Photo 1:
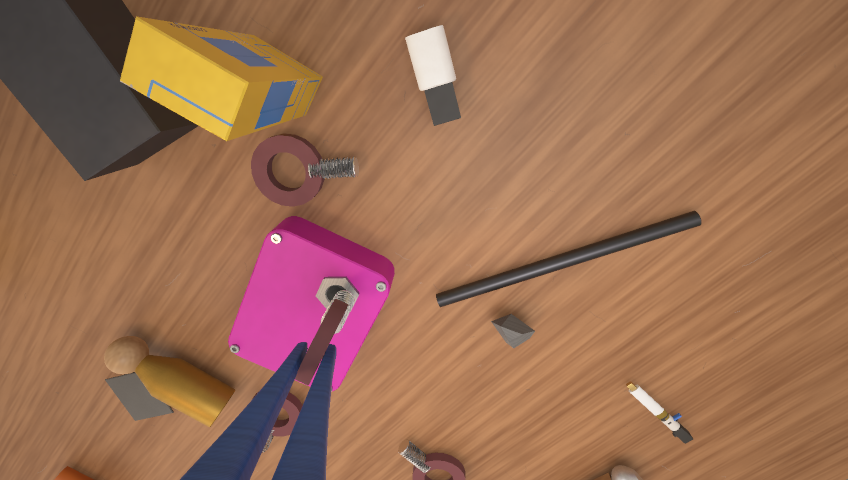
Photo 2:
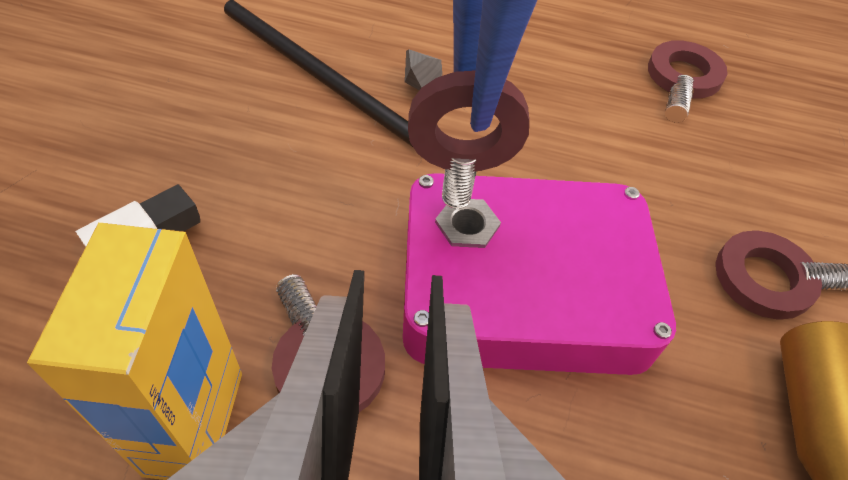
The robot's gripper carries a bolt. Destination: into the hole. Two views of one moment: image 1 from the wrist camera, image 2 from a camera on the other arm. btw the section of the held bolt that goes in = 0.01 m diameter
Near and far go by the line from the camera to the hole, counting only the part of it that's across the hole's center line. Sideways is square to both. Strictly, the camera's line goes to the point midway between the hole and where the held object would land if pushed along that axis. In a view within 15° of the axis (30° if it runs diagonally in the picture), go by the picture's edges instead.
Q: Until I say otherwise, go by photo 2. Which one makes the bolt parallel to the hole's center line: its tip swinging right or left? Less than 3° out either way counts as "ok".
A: ok
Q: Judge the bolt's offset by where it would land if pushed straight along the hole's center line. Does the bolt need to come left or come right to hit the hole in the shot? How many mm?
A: Right, 5.3 mm
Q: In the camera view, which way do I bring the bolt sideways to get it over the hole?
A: To the right
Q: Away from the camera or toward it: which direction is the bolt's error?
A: Away from the camera.
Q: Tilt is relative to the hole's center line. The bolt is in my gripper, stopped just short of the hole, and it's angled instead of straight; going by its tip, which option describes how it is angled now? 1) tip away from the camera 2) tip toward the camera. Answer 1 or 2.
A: 1
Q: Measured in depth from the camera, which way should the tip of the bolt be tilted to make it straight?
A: Toward the camera
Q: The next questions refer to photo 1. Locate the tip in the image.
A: (344, 298)
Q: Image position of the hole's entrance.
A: (337, 295)
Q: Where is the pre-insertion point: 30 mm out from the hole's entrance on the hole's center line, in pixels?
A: (319, 330)
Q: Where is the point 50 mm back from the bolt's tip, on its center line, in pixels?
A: (308, 367)
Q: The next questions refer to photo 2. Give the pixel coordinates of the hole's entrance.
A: (468, 220)
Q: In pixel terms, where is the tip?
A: (456, 197)
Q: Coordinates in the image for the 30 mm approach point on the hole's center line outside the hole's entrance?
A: (479, 158)
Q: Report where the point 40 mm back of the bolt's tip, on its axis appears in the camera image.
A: (470, 108)
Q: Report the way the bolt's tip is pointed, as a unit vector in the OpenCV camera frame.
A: [-0.06, 0.57, 0.82]
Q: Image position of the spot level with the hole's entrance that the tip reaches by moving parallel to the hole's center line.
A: (454, 210)
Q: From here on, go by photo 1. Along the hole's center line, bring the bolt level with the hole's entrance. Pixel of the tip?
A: (348, 291)
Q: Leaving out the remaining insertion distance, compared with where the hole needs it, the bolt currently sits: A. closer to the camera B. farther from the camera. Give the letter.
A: A
